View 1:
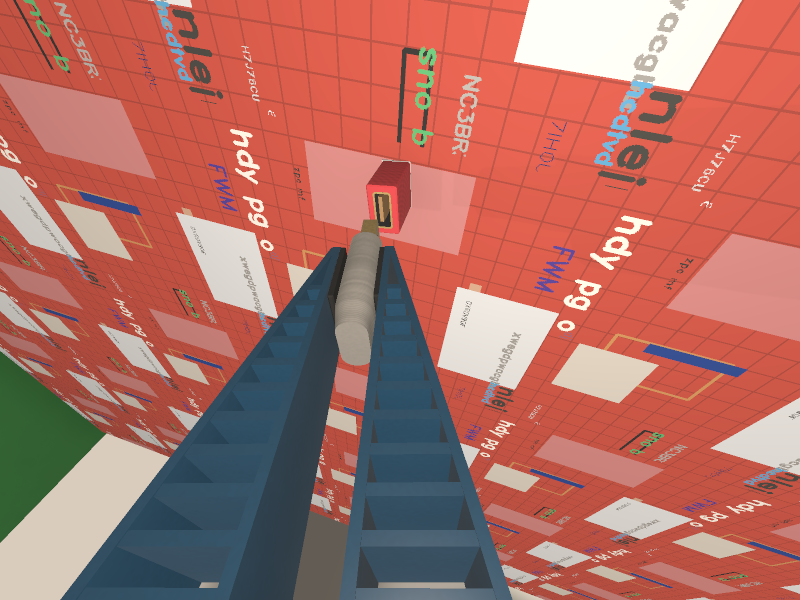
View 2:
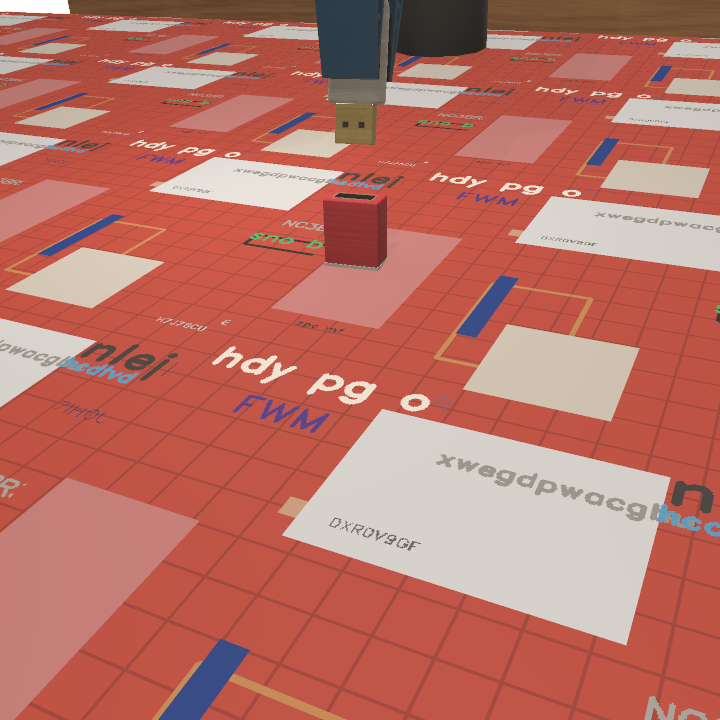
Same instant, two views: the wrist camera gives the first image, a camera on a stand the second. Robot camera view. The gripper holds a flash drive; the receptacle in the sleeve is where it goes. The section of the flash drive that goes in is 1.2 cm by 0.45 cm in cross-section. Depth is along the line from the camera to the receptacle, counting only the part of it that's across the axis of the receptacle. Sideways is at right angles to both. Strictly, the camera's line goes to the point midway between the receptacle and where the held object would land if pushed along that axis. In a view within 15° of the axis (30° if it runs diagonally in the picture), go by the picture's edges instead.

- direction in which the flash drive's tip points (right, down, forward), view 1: [0.00, -0.68, 0.74]
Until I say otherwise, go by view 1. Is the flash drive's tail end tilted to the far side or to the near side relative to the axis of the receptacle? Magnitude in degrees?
near side, 7°
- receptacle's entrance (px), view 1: (383, 210)
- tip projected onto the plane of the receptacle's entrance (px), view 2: (356, 195)
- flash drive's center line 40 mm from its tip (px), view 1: (357, 328)
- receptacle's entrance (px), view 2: (355, 196)
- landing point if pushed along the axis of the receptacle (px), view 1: (385, 211)
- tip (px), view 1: (372, 236)
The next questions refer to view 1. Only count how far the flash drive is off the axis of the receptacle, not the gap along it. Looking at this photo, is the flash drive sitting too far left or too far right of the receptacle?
It's sitting too far right.
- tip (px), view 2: (355, 144)
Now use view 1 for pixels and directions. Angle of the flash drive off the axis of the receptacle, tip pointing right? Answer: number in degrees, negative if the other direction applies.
-10
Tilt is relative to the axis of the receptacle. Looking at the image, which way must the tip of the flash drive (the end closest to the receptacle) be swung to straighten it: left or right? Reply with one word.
right
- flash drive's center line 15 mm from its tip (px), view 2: (356, 93)
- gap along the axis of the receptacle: 16 mm
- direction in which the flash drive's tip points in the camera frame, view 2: [-0.04, 0.96, 0.27]
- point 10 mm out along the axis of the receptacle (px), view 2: (354, 165)
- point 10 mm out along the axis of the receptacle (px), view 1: (374, 225)
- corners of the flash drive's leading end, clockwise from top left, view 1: (363, 219), (377, 218), (381, 251), (367, 252)
